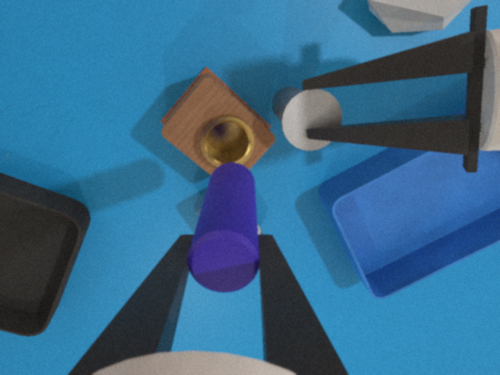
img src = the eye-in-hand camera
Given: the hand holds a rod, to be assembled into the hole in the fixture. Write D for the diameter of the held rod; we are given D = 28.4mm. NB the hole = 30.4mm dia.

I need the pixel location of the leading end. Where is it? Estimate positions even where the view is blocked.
[232, 183]
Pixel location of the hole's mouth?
[227, 143]
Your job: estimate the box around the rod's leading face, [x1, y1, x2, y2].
[212, 164, 251, 201]
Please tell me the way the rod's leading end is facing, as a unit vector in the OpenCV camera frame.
[0.00, -0.36, 0.93]
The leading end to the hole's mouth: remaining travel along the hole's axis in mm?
Can't tell exactly at this size: about 27 to 55 mm. A closer look would help.
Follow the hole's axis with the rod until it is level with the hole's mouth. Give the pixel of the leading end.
[227, 162]
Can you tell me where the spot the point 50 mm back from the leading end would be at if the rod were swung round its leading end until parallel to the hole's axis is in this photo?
[240, 218]
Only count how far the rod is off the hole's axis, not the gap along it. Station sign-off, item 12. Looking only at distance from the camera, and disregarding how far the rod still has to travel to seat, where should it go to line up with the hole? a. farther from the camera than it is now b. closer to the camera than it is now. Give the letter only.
b
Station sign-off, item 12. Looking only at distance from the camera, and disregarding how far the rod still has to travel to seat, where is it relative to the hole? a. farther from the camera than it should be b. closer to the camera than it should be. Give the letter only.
a
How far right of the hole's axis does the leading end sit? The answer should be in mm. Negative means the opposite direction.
-4.1
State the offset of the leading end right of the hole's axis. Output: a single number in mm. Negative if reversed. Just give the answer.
-4.1
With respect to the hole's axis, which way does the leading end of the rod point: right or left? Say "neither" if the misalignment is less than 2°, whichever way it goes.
Right
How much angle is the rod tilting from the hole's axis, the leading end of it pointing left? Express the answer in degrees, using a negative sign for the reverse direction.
-7
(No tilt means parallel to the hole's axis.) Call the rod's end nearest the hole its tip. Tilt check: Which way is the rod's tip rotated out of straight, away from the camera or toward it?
The tip is rotated 2° away from the camera.
